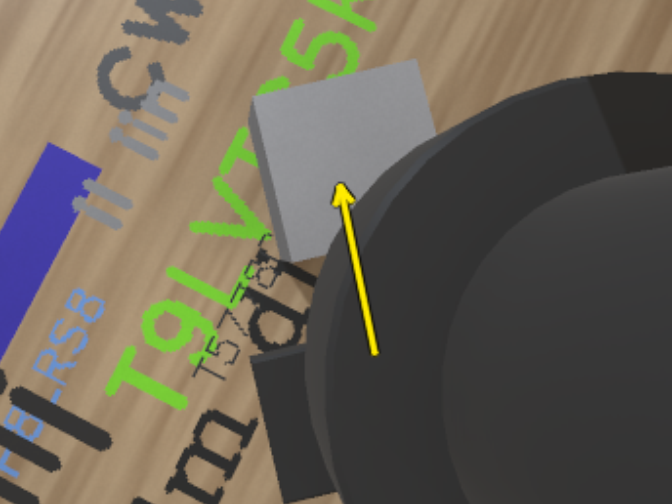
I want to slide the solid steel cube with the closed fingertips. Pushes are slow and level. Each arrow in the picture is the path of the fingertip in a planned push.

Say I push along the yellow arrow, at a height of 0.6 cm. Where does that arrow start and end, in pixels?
From [374, 352] to [340, 186]

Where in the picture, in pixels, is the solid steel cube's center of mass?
[342, 167]

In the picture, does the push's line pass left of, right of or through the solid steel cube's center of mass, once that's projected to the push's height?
Through it

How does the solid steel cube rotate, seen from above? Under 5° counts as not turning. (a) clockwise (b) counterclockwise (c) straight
c
